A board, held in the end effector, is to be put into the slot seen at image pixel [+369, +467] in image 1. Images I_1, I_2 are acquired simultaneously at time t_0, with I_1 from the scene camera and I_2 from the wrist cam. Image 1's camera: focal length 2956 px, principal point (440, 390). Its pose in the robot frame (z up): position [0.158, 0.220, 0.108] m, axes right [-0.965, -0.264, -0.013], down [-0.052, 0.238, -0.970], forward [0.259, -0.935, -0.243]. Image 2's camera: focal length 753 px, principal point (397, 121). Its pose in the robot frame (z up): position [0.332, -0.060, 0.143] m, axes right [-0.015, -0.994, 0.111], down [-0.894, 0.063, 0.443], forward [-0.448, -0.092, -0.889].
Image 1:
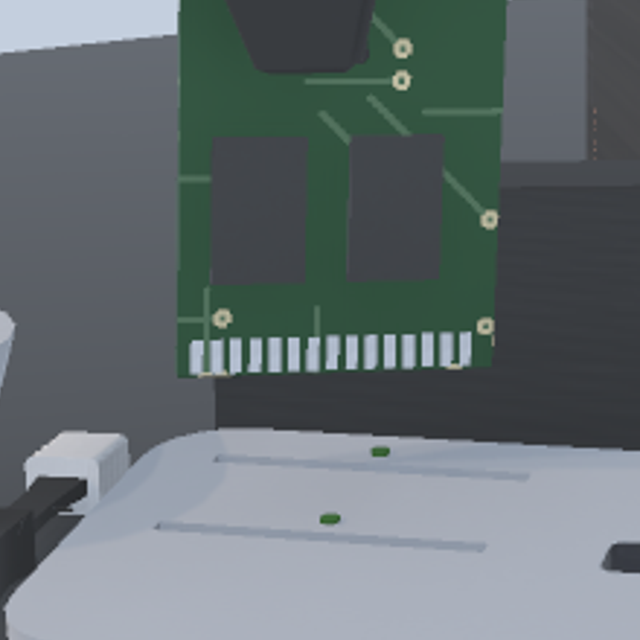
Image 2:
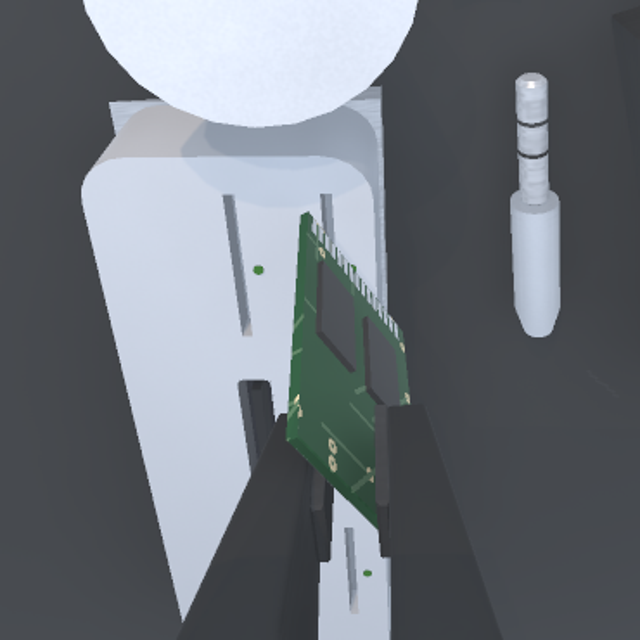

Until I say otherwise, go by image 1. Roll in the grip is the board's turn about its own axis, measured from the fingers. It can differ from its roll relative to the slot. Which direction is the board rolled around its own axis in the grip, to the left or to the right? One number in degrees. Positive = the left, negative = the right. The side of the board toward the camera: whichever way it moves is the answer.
-26
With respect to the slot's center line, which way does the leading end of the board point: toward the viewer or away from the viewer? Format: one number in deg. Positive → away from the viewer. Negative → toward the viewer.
-4
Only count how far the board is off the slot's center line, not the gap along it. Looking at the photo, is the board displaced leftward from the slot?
Yes
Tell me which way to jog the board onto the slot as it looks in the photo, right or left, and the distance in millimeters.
Right, 3 millimeters
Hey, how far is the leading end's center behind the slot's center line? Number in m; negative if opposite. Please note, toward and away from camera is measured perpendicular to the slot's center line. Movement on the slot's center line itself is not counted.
0.006
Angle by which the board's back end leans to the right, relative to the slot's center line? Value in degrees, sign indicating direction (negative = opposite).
5
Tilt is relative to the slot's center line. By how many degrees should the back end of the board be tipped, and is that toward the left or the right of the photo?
5°, toward the left.
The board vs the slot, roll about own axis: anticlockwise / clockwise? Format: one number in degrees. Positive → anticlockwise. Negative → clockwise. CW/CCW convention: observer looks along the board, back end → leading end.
28
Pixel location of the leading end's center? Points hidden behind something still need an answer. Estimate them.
(334, 371)
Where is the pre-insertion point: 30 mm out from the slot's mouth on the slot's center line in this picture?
(353, 186)
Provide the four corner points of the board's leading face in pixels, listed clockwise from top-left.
(175, 374), (488, 364), (491, 368), (177, 378)
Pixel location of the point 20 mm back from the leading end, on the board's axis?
(339, 181)
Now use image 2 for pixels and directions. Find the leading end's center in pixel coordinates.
(354, 276)
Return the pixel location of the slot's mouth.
(331, 268)
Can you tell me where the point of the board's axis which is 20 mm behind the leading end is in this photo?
(357, 364)
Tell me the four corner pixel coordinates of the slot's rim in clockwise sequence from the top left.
(320, 194), (331, 193), (340, 336), (330, 336)
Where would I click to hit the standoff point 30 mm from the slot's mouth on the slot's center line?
(313, 390)
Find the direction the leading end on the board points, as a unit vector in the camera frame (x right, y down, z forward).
[-0.07, -0.50, 0.86]
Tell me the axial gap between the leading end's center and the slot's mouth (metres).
0.008
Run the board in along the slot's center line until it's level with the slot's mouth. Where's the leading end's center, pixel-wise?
(357, 248)
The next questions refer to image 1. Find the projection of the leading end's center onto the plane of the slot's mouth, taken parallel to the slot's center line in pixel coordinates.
(339, 446)
